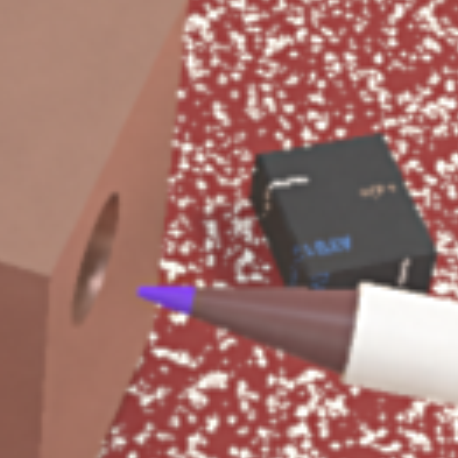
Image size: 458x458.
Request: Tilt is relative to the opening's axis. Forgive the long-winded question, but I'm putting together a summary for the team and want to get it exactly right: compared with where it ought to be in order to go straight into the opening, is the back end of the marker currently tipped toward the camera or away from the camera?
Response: Away
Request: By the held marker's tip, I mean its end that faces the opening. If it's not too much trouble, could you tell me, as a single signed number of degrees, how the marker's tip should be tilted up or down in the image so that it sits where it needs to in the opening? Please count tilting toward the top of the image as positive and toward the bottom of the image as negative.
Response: +5°
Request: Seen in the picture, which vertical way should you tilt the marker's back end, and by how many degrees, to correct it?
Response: Down, 5°
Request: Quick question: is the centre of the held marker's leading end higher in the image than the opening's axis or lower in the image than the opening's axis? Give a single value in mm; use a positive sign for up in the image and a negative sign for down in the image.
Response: -2
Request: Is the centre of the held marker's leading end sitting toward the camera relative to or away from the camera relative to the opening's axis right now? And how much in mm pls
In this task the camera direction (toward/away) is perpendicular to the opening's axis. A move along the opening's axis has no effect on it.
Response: Unclear from this view: somewhere between 5 mm toward and 5 mm away. I'd look again from closer, or from another side.
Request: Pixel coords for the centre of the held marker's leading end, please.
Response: (138, 290)
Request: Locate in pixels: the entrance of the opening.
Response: (95, 260)
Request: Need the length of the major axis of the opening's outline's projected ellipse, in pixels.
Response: 143 px
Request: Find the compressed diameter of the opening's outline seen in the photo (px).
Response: 26 px
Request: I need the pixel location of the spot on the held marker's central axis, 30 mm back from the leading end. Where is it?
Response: (381, 339)
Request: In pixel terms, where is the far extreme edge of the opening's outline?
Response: (107, 264)
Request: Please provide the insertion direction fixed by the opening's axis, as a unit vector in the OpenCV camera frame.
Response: [-0.95, -0.28, 0.12]
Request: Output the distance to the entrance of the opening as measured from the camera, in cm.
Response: 28.8 cm
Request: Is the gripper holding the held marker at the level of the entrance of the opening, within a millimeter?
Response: No
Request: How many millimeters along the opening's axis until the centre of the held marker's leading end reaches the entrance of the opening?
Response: 7 mm
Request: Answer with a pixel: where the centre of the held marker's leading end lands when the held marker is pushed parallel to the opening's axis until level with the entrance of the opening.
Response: (86, 275)
